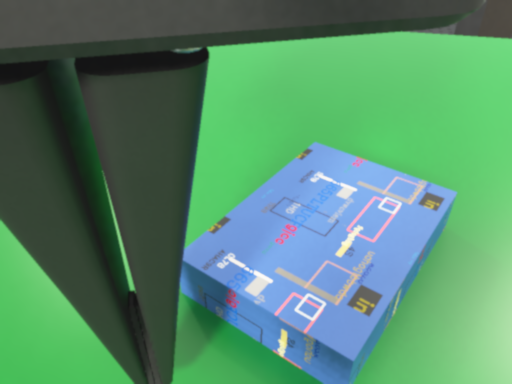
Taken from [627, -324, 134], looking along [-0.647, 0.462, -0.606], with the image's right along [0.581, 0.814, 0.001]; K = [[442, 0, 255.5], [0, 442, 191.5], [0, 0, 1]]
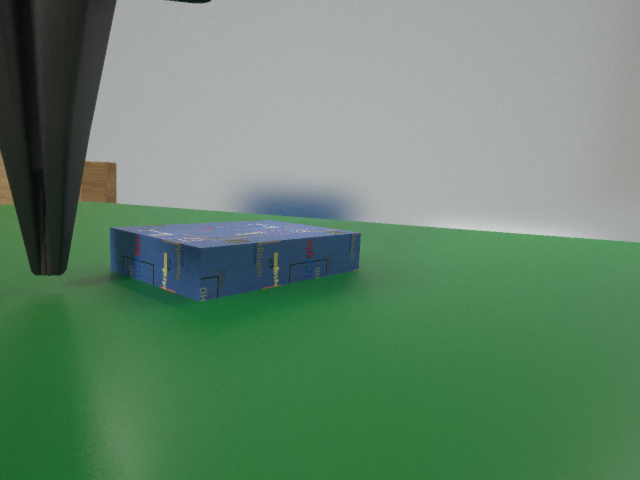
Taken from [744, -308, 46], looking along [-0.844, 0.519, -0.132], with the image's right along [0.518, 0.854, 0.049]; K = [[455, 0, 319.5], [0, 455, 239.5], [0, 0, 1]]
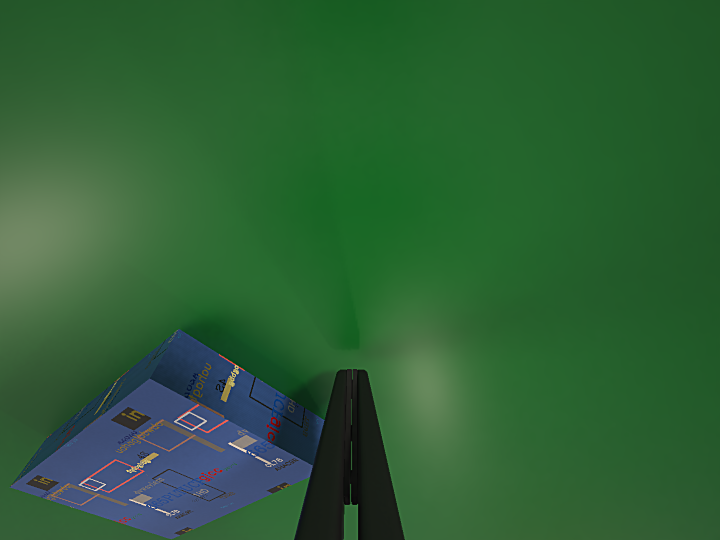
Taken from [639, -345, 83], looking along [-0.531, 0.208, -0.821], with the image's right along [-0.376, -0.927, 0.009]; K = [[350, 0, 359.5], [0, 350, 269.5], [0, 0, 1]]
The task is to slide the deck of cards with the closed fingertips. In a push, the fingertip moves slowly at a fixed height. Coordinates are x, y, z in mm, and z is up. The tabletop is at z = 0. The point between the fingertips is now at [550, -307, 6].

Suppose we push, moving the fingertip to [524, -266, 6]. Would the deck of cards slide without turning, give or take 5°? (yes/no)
no
